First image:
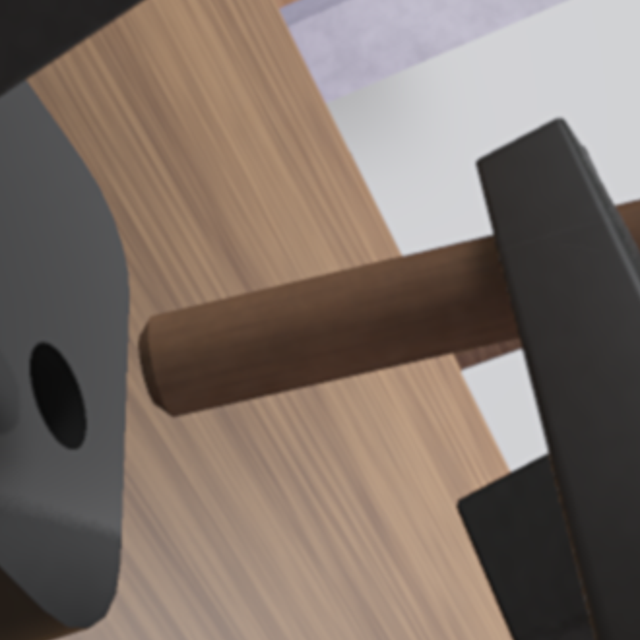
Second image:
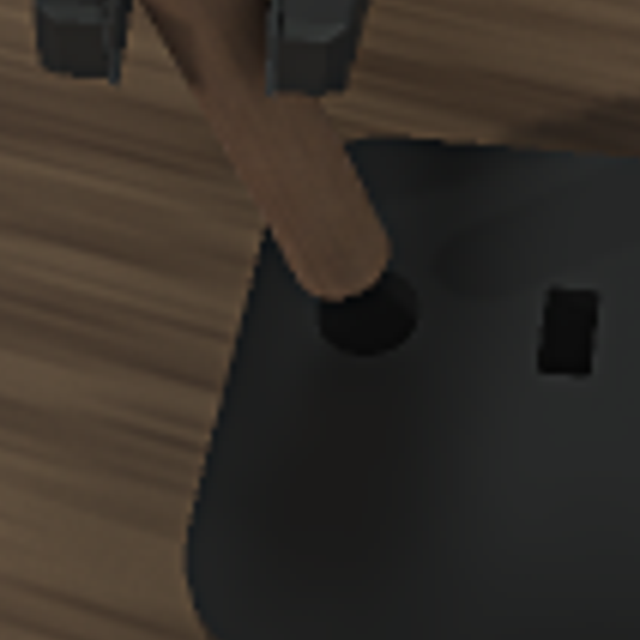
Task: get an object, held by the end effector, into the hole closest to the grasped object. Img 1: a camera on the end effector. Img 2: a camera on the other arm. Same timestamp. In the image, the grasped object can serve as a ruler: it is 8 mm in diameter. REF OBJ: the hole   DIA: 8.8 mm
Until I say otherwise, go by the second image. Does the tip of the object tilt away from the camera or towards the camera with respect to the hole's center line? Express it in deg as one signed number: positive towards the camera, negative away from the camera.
2
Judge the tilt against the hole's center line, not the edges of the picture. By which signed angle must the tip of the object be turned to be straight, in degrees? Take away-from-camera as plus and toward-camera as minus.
+2°
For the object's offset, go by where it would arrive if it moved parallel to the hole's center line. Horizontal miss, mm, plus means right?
-1.2 mm
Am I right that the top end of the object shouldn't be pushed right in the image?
No
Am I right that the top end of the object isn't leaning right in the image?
Yes
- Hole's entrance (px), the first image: (58, 395)
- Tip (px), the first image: (148, 369)
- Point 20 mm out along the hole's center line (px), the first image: (290, 305)
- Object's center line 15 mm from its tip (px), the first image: (337, 325)
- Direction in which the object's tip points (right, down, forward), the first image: [-0.96, 0.25, 0.12]
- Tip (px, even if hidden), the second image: (346, 264)
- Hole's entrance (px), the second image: (368, 310)
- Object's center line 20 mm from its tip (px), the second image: (268, 117)
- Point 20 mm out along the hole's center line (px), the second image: (346, 172)
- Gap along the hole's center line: 7.4 mm
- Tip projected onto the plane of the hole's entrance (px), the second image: (354, 312)
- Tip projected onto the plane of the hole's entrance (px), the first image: (66, 401)
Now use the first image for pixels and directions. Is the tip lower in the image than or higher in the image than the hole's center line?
Lower
